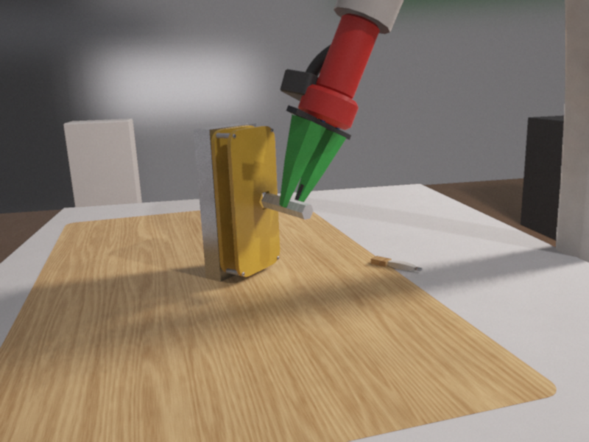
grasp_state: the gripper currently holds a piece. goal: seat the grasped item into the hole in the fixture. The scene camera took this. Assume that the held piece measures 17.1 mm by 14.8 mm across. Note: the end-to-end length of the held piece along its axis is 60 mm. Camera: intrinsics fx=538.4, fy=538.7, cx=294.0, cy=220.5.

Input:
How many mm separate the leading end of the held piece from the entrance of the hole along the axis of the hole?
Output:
1.4 mm
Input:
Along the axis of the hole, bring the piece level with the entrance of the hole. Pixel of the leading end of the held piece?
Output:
(265, 200)
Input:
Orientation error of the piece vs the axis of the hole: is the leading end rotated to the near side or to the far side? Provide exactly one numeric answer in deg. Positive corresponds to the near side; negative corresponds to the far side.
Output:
-6.8
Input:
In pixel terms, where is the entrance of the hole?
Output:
(265, 200)
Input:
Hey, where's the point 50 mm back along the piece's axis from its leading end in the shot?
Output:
(300, 209)
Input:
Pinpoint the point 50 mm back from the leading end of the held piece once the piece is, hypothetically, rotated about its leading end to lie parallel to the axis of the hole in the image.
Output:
(304, 204)
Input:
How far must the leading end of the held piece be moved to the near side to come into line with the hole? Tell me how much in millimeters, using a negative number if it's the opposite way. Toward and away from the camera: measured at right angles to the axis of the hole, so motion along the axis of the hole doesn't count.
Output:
-0.1
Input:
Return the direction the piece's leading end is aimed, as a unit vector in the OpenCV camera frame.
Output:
[-0.72, -0.23, 0.65]
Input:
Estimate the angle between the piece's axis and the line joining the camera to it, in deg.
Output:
45.8°
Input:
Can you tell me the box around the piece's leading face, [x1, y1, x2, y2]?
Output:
[261, 193, 272, 207]
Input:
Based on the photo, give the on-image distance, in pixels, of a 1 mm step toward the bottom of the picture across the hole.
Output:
0.9
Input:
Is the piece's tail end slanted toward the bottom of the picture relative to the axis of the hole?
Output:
Yes
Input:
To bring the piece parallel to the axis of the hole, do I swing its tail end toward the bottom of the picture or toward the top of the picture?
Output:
Up
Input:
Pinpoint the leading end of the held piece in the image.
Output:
(266, 200)
